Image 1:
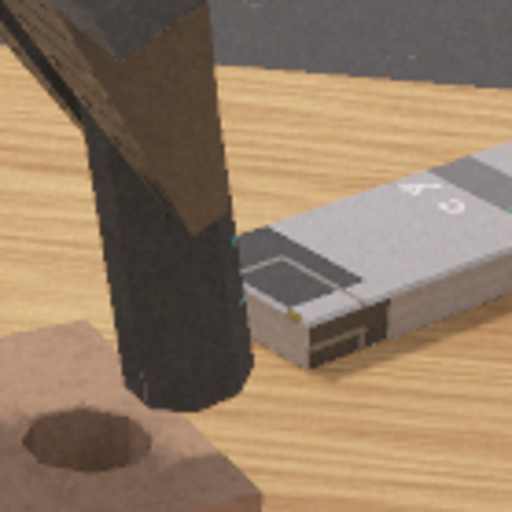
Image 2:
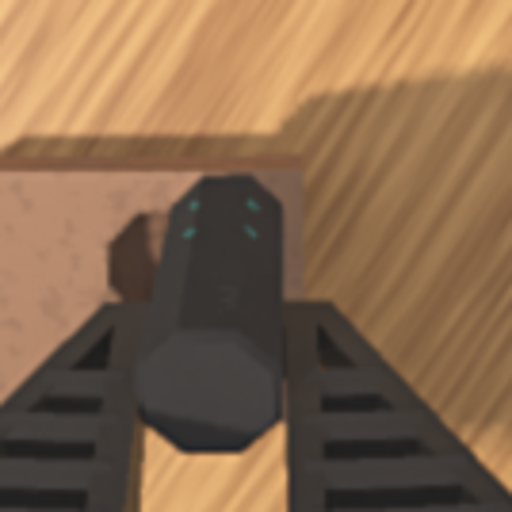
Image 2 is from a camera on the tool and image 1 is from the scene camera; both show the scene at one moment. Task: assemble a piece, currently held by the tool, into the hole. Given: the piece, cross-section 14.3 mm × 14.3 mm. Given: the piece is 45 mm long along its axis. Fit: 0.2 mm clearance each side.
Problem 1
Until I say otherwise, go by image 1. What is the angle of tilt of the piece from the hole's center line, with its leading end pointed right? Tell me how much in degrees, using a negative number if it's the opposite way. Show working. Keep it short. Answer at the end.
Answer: Leading end at [190, 381]
20 mm back along its center line: [168, 235]
If it were straight, that would be at [198, 227]
The difference has a component of 29.2 px left
At about 8.74 px/mm, that's 29.2 / 8.74 = 3.3 mm
Its rear end leans asin(3.3 / 20) = 9° that way, so its leading end points right
So: 9

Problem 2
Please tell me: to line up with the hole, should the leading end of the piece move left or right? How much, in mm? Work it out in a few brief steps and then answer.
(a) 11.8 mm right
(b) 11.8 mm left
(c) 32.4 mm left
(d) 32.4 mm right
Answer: Leading end at [190, 381], hole at [87, 438]
Gap along the axis ≈ 10.9 mm
Pushed straight in, it lands at [186, 462]
Its miss has a component of 99.9 px right
Scale that way ≈ 8.44 px/mm
Offset = 99.9 / 8.44 = 11.8 mm
So: b

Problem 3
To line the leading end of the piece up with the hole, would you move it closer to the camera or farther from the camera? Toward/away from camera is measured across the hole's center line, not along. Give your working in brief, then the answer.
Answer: Image 1: leading end at [190, 381], hole at [87, 438]
Image 2: leading end at [228, 223], hole at [162, 265]
Let g be the gap along the axis, d the offset away from image 1's camera, and s the offset to the right in image 1
s ≈ 11.8 mm
In image 1 it looks 7.0 mm out along the axis: 0.87 g + 0.5 d - 0.01 s = 7.0
In image 2 it looks 6.0 mm across the axis (right is positive): -0.99 d + 0.12 s = 6.0
Solving: g = 10.8 mm, d = -4.6 mm
So: Farther

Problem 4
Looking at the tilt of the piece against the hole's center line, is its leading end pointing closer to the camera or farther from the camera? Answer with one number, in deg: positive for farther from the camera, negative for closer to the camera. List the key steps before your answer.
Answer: If it were straight, the piece would be seen about 61° from end-on
It's seen about 57° from end-on
Its rear end leans 61 - 57 = 4° closer to the camera, so its leading end points farther from the camera
So: 4
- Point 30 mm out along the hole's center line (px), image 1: [95, 212]
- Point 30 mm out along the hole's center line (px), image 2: [138, 325]
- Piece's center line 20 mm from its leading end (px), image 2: [221, 289]
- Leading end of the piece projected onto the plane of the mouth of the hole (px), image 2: [231, 206]

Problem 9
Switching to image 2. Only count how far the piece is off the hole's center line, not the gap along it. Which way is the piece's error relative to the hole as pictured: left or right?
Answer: Right
